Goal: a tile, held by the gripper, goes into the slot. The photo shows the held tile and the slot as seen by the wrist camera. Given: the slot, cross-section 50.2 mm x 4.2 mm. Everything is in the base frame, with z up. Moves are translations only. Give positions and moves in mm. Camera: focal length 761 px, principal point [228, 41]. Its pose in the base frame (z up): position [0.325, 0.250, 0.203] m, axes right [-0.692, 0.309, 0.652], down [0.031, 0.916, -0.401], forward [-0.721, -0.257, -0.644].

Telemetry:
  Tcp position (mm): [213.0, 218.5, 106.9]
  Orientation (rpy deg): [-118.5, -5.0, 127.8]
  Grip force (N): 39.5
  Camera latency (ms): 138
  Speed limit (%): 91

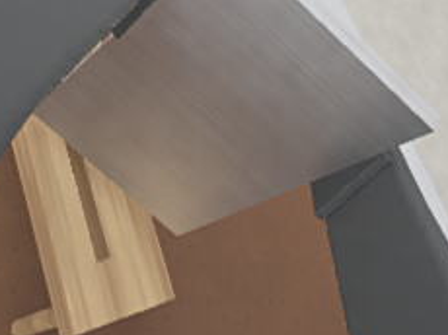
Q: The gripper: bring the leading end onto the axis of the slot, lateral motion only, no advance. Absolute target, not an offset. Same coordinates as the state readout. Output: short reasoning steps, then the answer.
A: Now at [213.0, 218.5, 106.9]
Move by [1.5, -4.7, 0.0]
x: 213.0 + 1.5 = 214.5
y: 218.5 - 4.7 = 213.8
z: 106.9 + 0.0 = 106.9
Final answer: [214.5, 213.8, 106.9]

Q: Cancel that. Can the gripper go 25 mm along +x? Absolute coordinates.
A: [238.0, 218.5, 106.9]
